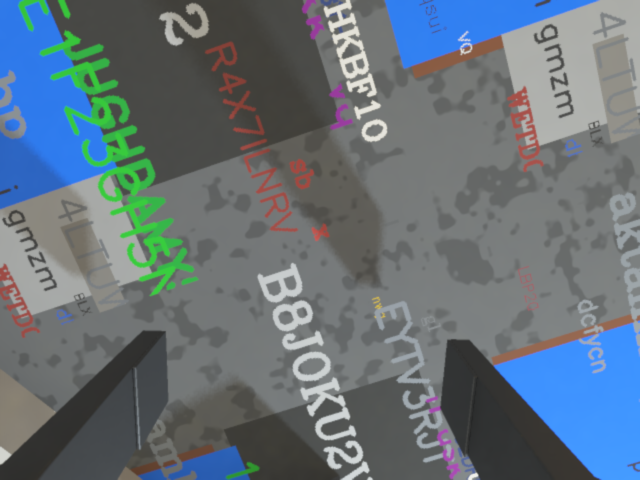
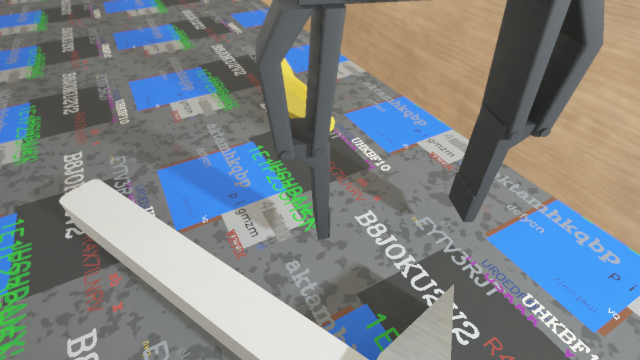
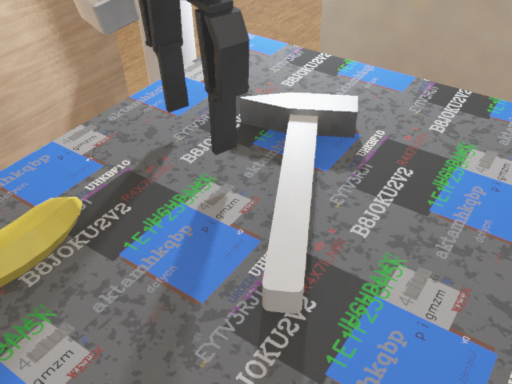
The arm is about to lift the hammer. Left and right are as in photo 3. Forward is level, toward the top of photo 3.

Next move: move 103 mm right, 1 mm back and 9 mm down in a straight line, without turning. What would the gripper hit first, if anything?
The hammer
